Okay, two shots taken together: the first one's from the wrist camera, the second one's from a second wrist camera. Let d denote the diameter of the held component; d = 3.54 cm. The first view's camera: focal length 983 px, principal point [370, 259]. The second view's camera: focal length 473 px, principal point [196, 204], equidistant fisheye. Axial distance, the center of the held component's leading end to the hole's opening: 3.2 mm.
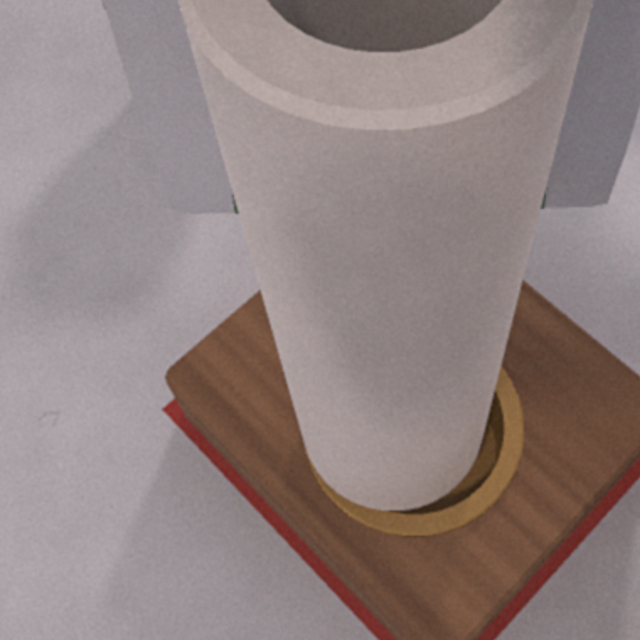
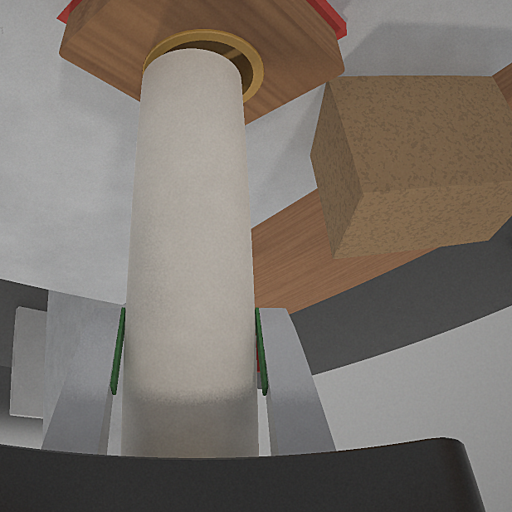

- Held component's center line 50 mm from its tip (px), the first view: [390, 314]
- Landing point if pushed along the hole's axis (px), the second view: [191, 77]
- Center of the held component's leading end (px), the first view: [392, 419]
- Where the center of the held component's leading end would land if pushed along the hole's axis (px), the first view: [392, 425]

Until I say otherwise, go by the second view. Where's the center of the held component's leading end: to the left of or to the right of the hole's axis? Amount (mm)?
Left, 4.1 mm
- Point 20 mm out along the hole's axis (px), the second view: [203, 120]
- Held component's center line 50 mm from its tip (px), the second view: [190, 210]

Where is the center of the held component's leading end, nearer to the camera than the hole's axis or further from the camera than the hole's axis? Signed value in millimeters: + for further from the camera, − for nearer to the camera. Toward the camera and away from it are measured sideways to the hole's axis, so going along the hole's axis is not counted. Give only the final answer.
0.3

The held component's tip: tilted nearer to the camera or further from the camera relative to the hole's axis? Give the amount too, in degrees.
Nearer, 0.5 degrees
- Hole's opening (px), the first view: [413, 423]
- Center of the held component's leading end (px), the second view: [191, 83]
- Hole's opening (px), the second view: [203, 76]
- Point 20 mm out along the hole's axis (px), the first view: [414, 387]
